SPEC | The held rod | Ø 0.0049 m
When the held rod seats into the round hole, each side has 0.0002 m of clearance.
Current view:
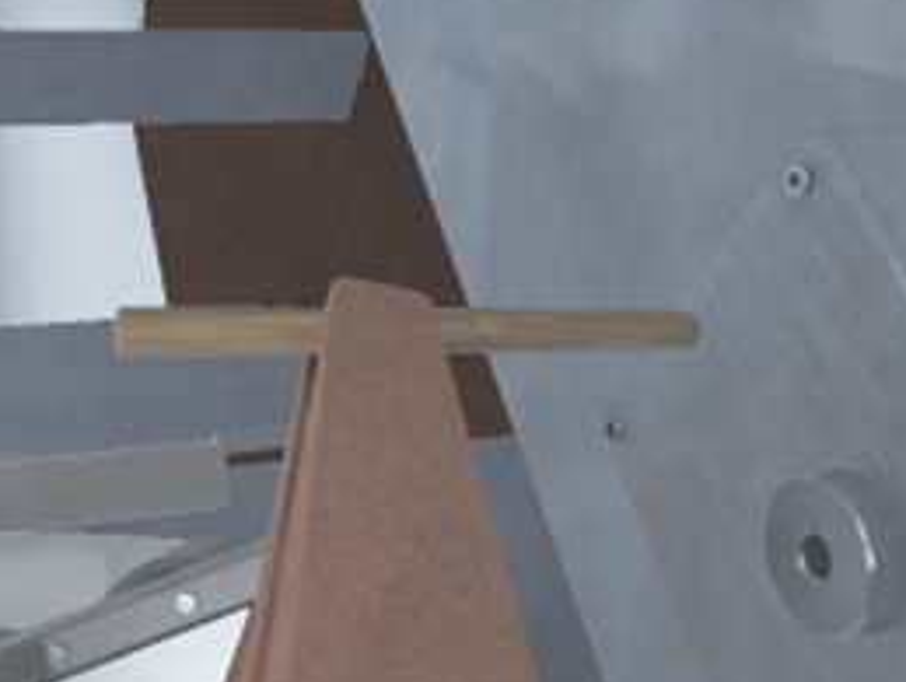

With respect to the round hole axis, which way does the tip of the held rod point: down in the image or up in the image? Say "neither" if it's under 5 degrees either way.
neither
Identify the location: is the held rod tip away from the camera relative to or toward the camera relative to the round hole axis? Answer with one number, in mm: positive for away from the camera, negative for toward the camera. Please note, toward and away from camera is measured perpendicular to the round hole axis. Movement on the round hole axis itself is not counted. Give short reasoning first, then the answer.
Tip at (695, 330), round hole at (813, 557)
Gap along the axis ≈ 7.4 mm
Pushed straight in, it lands at (748, 326)
Its miss has a component of 26.6 px away from the camera
Scale that way ≈ 5.23 px/mm
Offset = 26.6 / 5.23 = 5.1 mm
Answer: 5.1
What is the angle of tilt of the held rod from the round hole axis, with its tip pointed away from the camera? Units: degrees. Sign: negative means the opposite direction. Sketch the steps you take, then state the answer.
If it were straight, the held rod would be seen about 57° from end-on
It's seen about 51° from end-on
Its tail end leans 57 - 51 = 6° toward the camera, so its tip points away from the camera
Answer: 6
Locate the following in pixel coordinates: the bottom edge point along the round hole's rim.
(817, 580)
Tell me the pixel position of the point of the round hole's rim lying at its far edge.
(799, 556)
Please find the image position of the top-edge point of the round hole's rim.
(810, 533)
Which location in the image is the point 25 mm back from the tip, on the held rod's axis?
(515, 330)
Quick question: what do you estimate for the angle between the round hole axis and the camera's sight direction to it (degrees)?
53
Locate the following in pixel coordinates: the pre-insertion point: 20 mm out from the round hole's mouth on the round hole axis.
(661, 581)
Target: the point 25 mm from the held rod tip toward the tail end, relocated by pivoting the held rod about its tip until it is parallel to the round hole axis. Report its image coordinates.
(505, 347)
